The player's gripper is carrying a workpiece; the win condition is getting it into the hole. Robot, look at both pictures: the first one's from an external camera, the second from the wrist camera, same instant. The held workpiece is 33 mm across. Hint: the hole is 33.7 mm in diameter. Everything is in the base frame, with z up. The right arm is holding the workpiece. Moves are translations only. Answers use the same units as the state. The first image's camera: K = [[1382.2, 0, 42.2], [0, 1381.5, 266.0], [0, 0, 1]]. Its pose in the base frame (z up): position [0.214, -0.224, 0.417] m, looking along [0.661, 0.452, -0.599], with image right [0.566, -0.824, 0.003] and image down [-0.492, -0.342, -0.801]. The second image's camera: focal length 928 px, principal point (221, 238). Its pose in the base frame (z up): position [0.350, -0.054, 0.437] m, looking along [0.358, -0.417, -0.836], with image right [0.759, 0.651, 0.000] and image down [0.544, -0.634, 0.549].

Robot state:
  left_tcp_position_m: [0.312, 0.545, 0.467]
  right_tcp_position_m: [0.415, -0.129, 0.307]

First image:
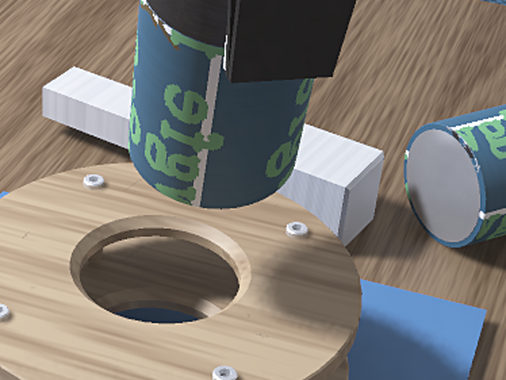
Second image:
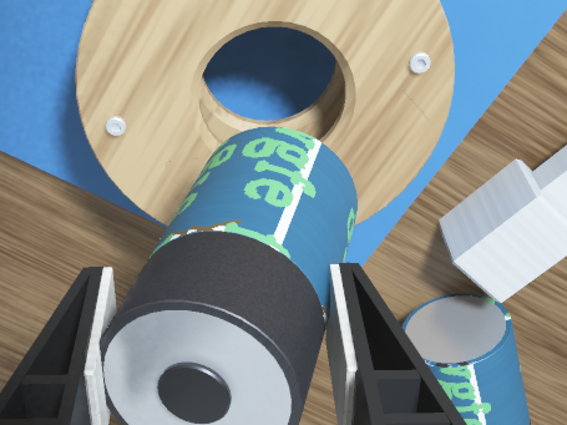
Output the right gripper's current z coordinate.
0.307
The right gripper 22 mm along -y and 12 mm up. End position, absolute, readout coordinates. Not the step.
[0.415, -0.151, 0.319]
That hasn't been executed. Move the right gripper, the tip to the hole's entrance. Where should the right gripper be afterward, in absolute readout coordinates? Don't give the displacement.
[0.409, -0.122, 0.278]
